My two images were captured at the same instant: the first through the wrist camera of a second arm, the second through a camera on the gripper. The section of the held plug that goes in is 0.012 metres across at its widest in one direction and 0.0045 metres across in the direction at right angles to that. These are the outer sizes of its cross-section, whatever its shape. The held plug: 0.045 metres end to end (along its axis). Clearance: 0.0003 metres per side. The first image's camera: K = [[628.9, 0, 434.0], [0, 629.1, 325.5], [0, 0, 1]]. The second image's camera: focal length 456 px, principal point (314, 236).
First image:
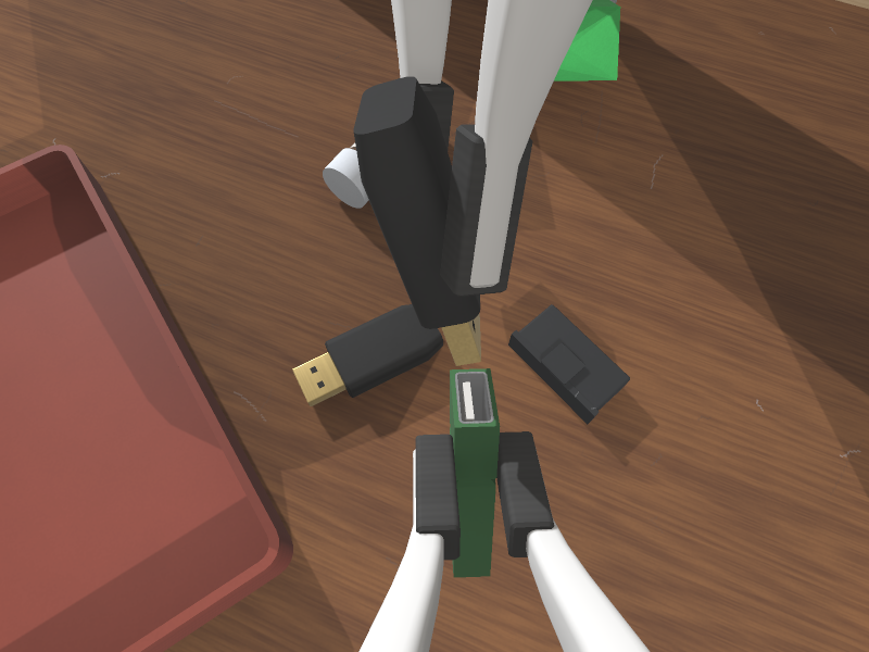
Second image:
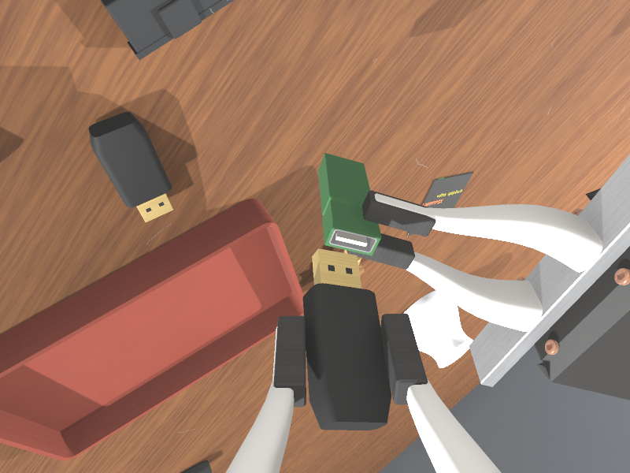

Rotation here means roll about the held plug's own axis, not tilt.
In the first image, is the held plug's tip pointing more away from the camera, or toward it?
Away
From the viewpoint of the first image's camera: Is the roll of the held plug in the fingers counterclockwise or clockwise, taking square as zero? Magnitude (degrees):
Clockwise, 23°
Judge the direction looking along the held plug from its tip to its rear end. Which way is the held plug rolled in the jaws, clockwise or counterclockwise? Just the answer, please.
Counterclockwise
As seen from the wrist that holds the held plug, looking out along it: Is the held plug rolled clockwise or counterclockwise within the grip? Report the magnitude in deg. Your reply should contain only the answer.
Clockwise, 23°
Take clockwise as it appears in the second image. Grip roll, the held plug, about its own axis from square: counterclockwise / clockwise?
Clockwise
